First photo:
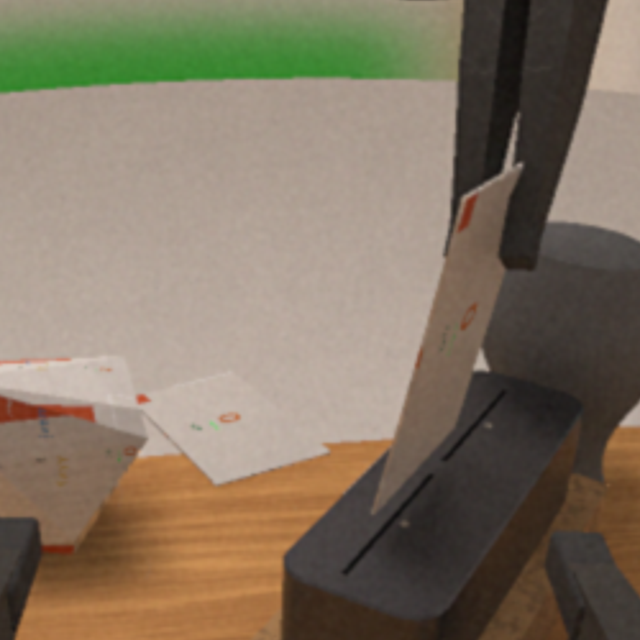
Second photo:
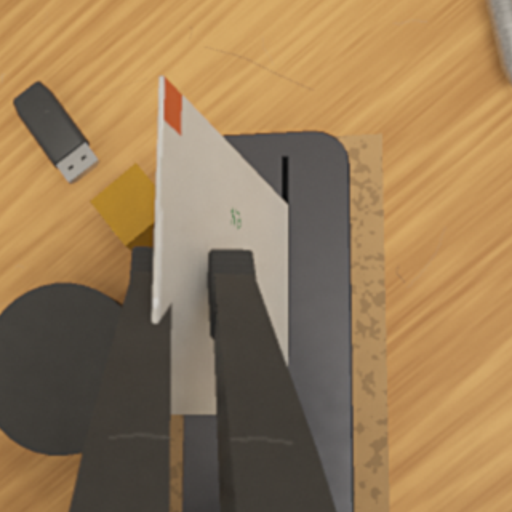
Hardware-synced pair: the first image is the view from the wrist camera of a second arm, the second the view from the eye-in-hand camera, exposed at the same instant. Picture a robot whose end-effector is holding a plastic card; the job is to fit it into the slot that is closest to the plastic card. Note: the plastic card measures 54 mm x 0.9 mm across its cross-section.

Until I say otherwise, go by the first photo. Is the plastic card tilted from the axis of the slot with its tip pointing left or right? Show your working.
Tip at (415, 468)
50 mm back along its center line: (466, 307)
If it were straight, that would be at (432, 296)
The difference has a component of 33.6 px right
At about 4.06 px/mm, that's 33.6 / 4.06 = 8.3 mm
Its tail end leans asin(8.3 / 50) = 10° that way, so its tip points left
So: left
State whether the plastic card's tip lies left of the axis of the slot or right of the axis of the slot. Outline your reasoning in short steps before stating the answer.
Tip at (415, 468), slot at (391, 520)
Gap along the axis ≈ 7.8 mm
Pushed straight in, it lands at (413, 492)
Its miss has a component of 18.5 px right
Scale that way ≈ 3.71 px/mm
Offset = 18.5 / 3.71 = 5.0 mm
So: right
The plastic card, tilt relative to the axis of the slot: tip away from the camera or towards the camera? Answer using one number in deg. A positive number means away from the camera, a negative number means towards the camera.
3
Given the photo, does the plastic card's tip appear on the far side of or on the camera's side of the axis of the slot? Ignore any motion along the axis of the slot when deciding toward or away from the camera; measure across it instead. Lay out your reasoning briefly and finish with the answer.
The first photo: tip at (415, 468), slot at (391, 520)
The second photo: tip at (286, 308), slot at (285, 254)
Let g be the gap along the axis, d the offset away from the first photo's camera, and s the offset to the right in the first photo
s ≈ 5.0 mm
In the first photo it looks 14.8 mm out along the axis: 0.83 g + 0.56 d - 0.01 s = 14.8
In the second photo it looks -13.3 mm out along the axis: 0.21 g - 0.97 d - 0.09 s = -13.3
Solving: g = 7.8 mm, d = 14.9 mm
So: far side
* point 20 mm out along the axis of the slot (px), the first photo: (397, 455)
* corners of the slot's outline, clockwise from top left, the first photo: (428, 474), (434, 475), (347, 574), (341, 572)
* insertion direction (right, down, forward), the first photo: [0.00, 0.80, 0.60]
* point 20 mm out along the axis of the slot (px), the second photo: (280, 237)
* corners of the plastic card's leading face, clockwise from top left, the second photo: (284, 211), (288, 210), (288, 410), (284, 410)
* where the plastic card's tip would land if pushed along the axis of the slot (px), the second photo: (288, 312)
